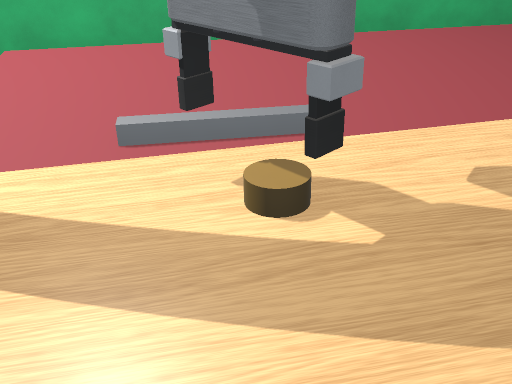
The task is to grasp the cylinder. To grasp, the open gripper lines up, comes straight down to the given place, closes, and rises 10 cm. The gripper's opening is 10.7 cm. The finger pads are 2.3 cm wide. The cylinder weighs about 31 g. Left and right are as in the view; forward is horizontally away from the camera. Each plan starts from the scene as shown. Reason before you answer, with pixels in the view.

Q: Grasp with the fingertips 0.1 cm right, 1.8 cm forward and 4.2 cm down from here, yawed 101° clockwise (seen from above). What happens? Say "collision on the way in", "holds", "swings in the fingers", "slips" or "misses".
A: Open fingertips: (190, 191) and (315, 153)
Their height above the table: 1.2 cm
Way in: clear.
The fingers overlap it by 1.0 cm from their tips.
They meet a corner or a slope.
That's too steep for friction to hold.
Answer: slips

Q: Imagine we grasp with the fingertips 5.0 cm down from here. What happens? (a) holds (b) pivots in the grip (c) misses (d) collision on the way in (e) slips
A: Open fingertips: (205, 170) and (315, 221)
Their height above the table: 0.3 cm
Way in: clear.
The fingers overlap it by 1.8 cm from their tips.
Width at the pads: 4.5 cm
Once gripped, the pads press on it head-on.
Weight: about 31 g
Center of mass: (277, 187), 0.7 cm horizontally from the middle of where it's gripped
The pads can hold that.
Answer: a

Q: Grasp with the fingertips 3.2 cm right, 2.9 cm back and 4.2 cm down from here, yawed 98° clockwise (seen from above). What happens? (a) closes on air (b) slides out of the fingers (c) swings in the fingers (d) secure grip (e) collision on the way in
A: Open fingertips: (235, 232) and (364, 180)
Their height above the table: 1.1 cm
Way in: clear.
The fingers overlap it by 1.0 cm from their tips.
They meet a corner or a slope.
That's too steep for friction to hold.
Answer: b

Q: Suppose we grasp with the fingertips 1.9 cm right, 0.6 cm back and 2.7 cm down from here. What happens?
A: Open fingertips: (229, 144) and (350, 193)
Their height above the table: 2.7 cm
Way in: clear.
Between the pads: nothing. They close 0.5 cm short of it.
Answer: The fingers miss it, and close on air.

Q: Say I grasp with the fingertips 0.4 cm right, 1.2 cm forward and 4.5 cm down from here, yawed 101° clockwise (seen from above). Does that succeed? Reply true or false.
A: Open fingertips: (193, 201) and (320, 160)
Their height above the table: 0.8 cm
Way in: clear.
The fingers overlap it by 1.3 cm from their tips.
Width at the pads: 4.2 cm
Once gripped, the pads press on it about 20° from head-on.
Weight: about 31 g
Center of mass: (277, 187), 1.6 cm horizontally from the middle of where it's gripped
The pads can hold that.
Answer: true
